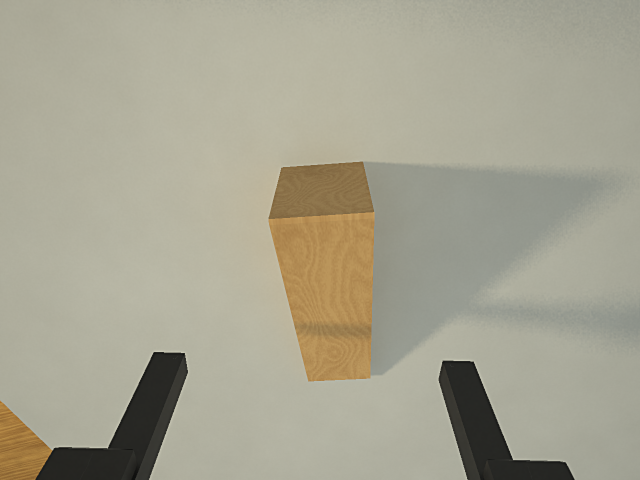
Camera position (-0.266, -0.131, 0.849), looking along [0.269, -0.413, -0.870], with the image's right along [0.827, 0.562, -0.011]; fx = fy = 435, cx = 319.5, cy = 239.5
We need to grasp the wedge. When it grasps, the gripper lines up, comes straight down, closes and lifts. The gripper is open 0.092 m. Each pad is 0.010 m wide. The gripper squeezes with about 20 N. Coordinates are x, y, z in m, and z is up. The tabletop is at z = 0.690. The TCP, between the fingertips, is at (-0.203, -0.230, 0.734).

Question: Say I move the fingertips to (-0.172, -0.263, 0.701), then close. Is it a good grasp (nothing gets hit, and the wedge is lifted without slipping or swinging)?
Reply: No.

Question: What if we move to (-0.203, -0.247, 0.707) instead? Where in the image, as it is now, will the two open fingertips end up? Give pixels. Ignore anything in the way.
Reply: (186, 340) and (400, 346)

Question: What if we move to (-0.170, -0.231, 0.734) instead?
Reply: (264, 398) and (503, 405)
